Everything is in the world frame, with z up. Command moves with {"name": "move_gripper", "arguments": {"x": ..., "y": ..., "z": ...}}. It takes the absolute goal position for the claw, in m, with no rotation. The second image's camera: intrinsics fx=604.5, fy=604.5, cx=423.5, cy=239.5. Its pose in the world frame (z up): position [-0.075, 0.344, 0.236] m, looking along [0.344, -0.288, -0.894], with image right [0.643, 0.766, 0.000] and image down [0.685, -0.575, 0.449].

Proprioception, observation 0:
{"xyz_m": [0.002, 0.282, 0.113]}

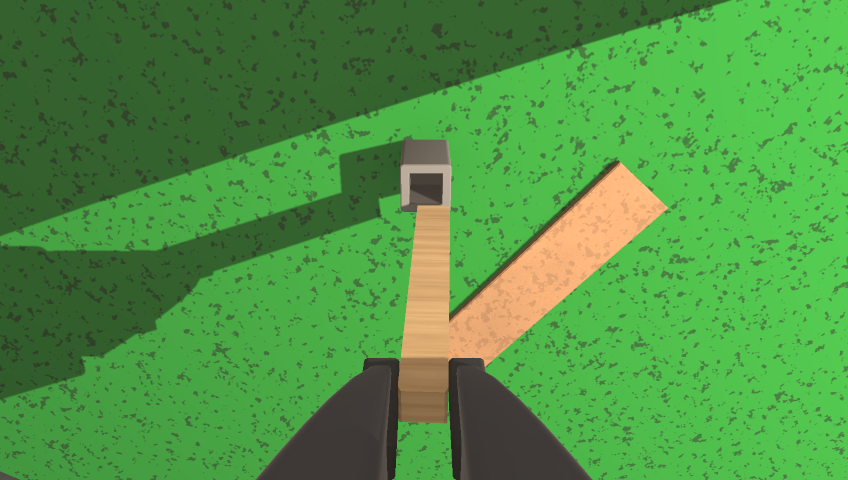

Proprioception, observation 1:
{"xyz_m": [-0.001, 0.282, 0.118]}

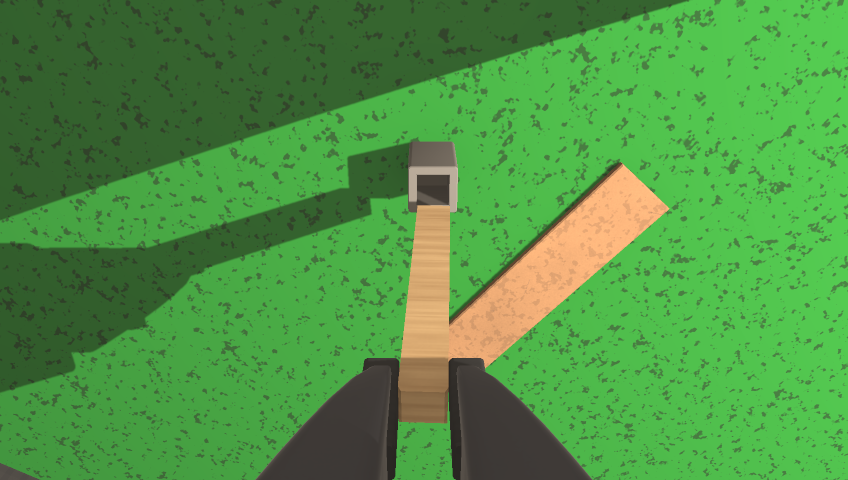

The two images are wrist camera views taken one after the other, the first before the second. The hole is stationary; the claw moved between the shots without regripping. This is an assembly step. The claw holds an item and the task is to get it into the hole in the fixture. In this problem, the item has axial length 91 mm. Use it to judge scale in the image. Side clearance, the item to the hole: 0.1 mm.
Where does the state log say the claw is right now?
[-0.001, 0.282, 0.118]
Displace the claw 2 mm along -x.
{"name": "move_gripper", "arguments": {"x": -0.003, "y": 0.282, "z": 0.118}}
